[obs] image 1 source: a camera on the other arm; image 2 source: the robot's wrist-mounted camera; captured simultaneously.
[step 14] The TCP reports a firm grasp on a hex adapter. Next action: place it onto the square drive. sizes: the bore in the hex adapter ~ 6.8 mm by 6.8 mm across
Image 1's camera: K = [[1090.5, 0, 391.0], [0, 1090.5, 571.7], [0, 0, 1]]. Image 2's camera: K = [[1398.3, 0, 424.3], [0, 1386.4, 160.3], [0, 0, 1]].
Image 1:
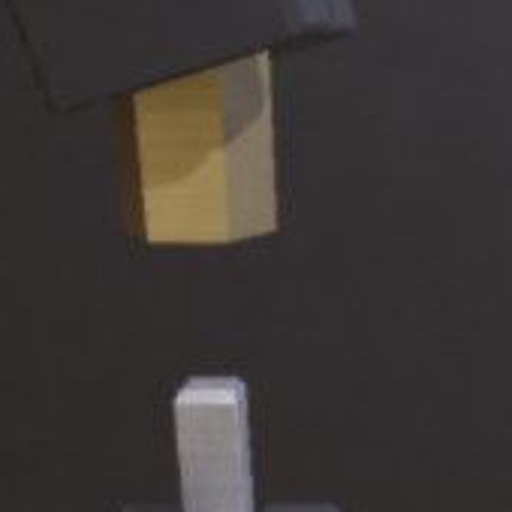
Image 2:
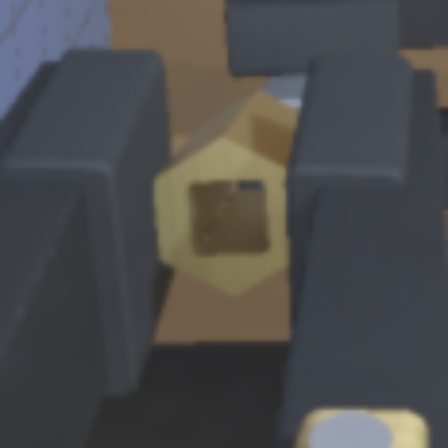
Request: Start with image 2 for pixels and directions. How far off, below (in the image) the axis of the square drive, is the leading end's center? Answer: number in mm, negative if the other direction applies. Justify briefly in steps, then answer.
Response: Leading end at (263, 157), square drive at (280, 129)
Gap along the axis ≈ 14.6 mm
Pushed straight on, it lands at (279, 128)
Its miss has a component of 1.2 px up in the image
Scale that way ≈ 8.63 px/mm
Offset = 1.2 / 8.63 = 0.1 mm
=> -0.1

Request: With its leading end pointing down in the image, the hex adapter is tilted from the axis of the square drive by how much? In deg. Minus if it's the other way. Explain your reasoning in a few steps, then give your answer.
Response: Leading end at (263, 157)
20 mm back along its center line: (233, 208)
If it were straight, that would be at (233, 208)
The difference has a component of 0.2 px down in the image
At about 10.83 px/mm, that's 0.2 / 10.83 = 0.0 mm
Its back end leans asin(0.0 / 20) = 0° that way
=> 0

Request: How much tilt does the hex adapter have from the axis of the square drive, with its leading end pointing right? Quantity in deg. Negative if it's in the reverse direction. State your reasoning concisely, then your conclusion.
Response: Leading end at (263, 157)
20 mm back along its center line: (233, 208)
If it were straight, that would be at (233, 208)
The difference has a component of 0.0 px right
At about 11.28 px/mm, that's 0.0 / 11.28 = 0.0 mm
Its back end leans asin(0.0 / 20) = 0° that way
=> 0
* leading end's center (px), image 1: (200, 232)
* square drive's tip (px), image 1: (209, 383)
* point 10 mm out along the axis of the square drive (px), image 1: (202, 282)
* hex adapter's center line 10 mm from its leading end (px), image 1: (191, 117)
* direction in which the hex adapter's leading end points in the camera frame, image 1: [0.00, 0.90, 0.44]
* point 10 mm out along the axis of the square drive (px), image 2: (269, 148)
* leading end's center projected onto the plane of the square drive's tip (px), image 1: (211, 383)
